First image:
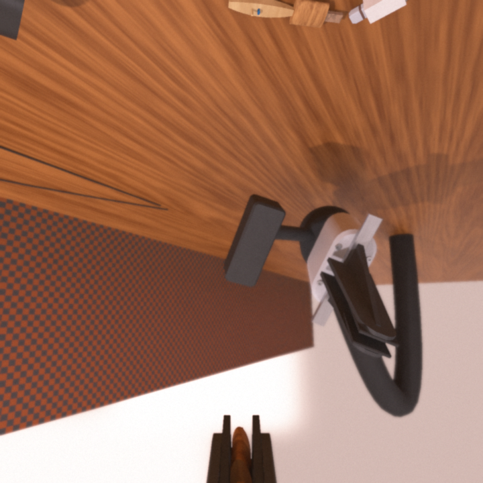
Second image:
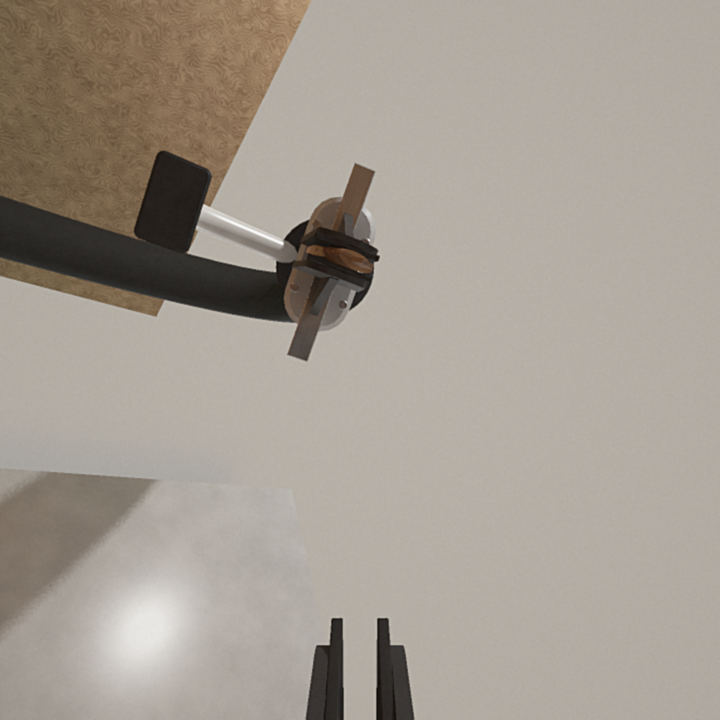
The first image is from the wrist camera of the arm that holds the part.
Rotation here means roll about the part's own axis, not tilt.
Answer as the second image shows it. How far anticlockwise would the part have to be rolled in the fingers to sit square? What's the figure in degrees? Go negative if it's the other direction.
6.9
